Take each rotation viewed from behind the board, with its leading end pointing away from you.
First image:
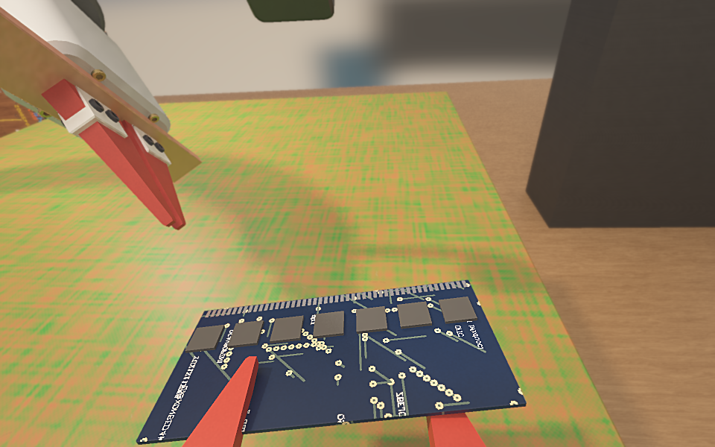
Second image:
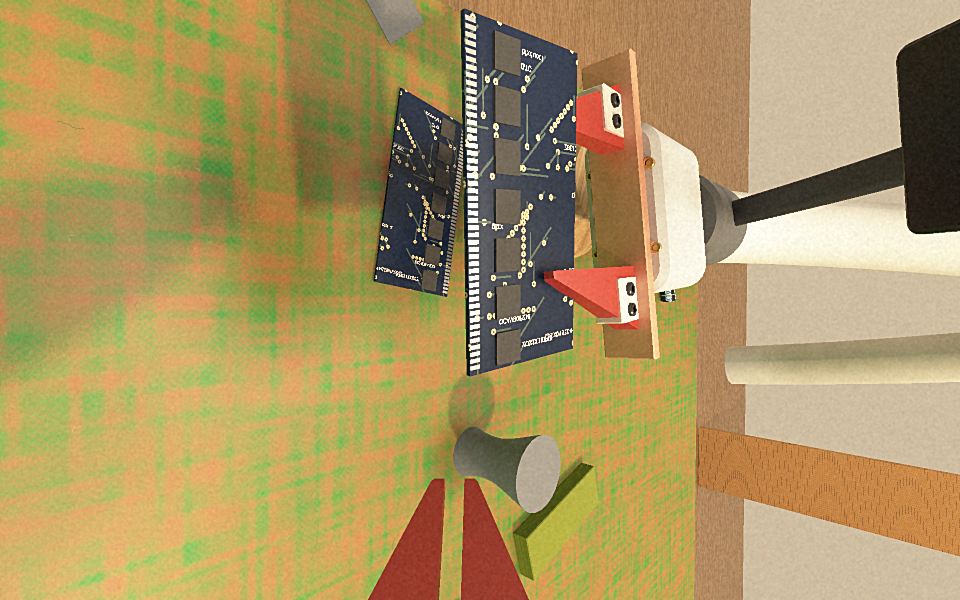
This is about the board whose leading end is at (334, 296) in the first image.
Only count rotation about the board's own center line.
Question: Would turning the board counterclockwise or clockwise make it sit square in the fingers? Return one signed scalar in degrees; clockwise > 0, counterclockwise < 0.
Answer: 8
